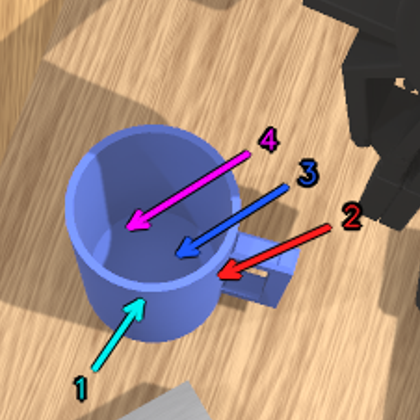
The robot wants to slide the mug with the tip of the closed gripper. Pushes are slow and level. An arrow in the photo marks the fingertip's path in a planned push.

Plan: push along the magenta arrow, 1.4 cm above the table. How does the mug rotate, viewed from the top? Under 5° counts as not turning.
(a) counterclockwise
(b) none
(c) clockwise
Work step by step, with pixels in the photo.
The push goes from [247, 154] to [130, 226].
In the photo, it goes mostly left.
The center of mass is at [166, 252]. Projected to the push's height, it's at [165, 268].
The push's line passes above the center of mass.
Pushing left, above the center of mass, turns it counterclockwise.
Answer: a
